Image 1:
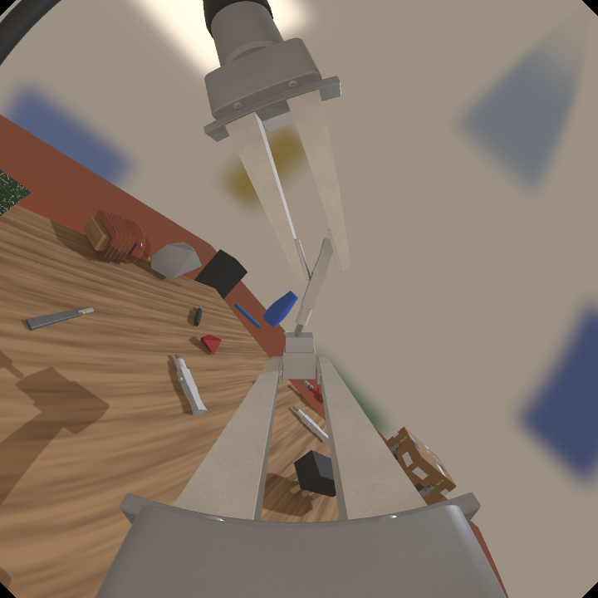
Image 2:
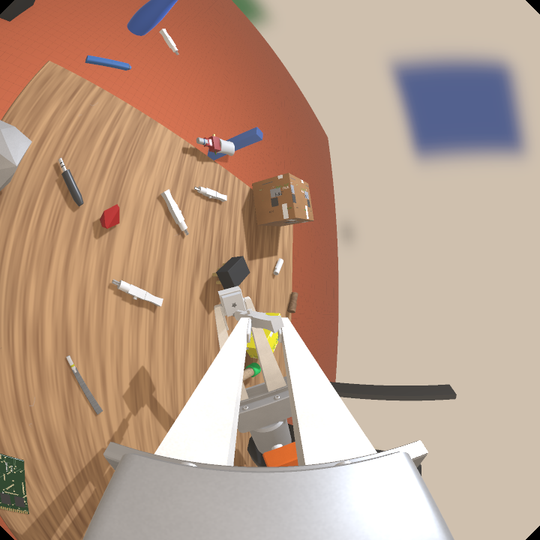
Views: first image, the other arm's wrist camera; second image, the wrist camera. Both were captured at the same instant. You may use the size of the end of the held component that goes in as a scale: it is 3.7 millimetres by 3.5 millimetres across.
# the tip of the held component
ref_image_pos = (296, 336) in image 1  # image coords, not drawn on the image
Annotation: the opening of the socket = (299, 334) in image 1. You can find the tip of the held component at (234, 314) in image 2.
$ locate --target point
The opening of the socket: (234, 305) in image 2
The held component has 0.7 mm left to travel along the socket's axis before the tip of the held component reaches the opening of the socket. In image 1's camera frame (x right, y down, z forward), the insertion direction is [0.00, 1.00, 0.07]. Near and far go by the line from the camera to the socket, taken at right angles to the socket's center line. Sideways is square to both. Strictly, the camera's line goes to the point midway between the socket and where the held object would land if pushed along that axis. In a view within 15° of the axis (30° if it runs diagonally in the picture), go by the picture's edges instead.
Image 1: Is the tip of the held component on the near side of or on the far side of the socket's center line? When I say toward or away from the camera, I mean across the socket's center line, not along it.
near side

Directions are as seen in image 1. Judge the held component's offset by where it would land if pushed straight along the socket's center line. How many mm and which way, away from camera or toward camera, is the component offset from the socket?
7.1 mm toward the camera.

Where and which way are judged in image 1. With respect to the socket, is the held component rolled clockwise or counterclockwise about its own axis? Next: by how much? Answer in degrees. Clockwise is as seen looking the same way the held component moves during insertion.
Unclear from this view: somewhere between 7 deg clockwise and 44 deg counterclockwise. A closer look or another angle would help.

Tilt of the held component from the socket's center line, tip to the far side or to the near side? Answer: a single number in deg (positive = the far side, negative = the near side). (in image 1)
-4

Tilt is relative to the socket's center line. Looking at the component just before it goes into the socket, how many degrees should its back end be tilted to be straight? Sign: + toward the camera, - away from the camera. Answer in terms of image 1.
+4°

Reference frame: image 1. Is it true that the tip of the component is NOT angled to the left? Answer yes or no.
no

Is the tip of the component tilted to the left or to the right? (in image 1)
The tip is tilted to the left.
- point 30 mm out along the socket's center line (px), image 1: (299, 282)
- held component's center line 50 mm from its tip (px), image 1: (326, 250)
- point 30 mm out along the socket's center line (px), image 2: (240, 316)
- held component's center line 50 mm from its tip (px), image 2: (271, 323)
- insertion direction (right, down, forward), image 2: [-0.29, -0.09, 0.95]
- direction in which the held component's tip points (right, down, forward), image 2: [-0.57, 0.06, 0.82]
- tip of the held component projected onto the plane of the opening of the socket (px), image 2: (234, 314)
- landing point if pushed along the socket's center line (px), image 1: (296, 337)
